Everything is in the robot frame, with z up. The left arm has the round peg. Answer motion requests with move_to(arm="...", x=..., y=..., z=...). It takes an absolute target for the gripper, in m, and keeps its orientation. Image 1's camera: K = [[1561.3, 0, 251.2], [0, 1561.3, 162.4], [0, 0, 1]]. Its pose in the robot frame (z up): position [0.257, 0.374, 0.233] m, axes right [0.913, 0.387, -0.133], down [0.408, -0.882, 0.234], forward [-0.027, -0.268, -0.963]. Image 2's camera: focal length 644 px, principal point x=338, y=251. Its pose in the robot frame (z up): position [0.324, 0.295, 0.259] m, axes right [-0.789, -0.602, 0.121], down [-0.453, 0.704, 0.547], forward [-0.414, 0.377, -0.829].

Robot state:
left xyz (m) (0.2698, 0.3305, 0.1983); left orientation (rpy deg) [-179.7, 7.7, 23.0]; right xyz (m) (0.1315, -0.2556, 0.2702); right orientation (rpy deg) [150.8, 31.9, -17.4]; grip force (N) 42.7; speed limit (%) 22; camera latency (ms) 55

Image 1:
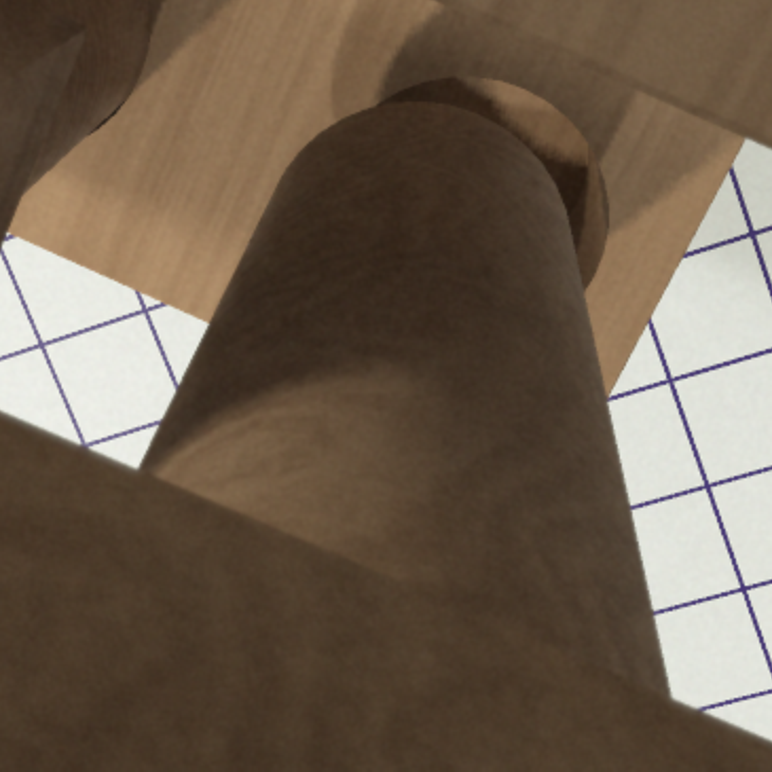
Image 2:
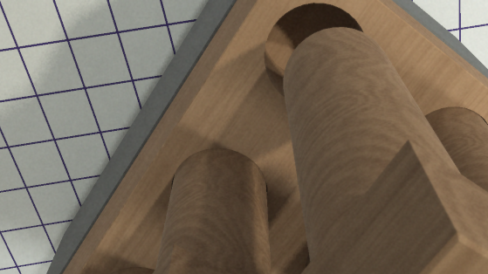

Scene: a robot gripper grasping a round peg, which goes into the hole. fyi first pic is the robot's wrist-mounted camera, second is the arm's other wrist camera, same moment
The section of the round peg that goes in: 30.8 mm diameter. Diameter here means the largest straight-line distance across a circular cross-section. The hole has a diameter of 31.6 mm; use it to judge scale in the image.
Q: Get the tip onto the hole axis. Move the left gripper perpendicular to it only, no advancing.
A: move_to(arm="left", x=0.2745, y=0.3314, z=0.1983)

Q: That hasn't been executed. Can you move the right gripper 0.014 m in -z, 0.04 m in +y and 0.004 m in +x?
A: move_to(arm="right", x=0.1355, y=-0.2156, z=0.2562)
